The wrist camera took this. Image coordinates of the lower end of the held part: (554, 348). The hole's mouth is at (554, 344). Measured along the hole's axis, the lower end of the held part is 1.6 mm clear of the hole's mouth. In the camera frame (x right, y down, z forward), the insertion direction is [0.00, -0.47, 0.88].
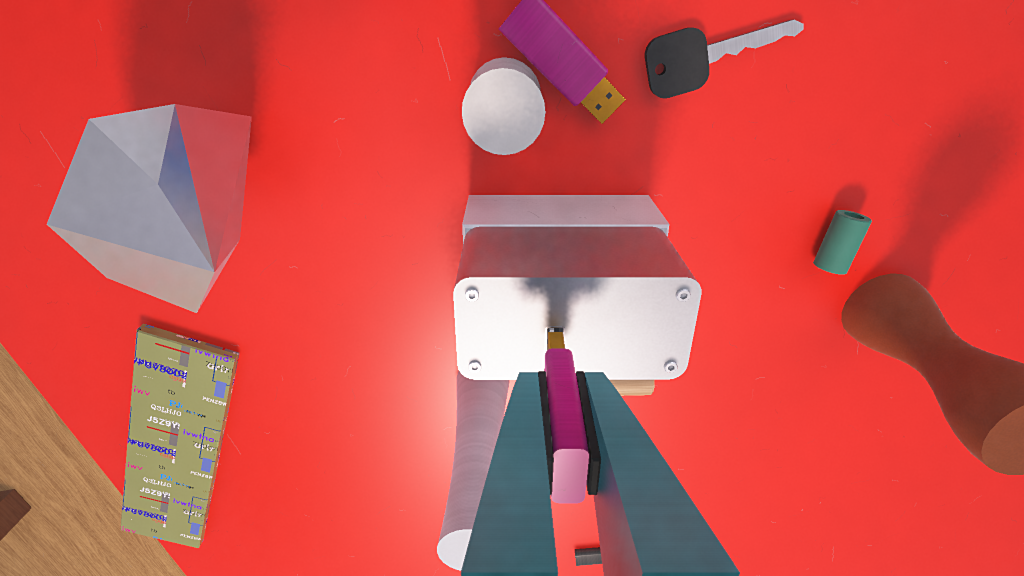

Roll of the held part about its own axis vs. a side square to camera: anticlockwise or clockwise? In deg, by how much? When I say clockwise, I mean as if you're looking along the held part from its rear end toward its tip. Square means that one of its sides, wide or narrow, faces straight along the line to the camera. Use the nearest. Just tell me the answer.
Clockwise, 8°
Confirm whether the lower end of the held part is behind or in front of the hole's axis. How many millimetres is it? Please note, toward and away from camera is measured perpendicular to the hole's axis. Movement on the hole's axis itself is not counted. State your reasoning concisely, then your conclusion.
Tip at (554, 348), hole at (554, 344)
Gap along the axis ≈ 1.6 mm
Pushed straight in, it lands at (554, 345)
Its miss has a component of 0.5 px away from the viewer
Scale that way ≈ 2.69 px/mm
Offset = 0.5 / 2.69 = 0.2 mm
Answer: Behind, 0.2 mm
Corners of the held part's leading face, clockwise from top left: (548, 331), (563, 331), (561, 364), (546, 364)
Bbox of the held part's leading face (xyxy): [546, 331, 563, 364]
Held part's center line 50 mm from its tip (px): (569, 476)
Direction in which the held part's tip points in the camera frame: [0.01, -0.47, 0.88]
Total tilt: 0°
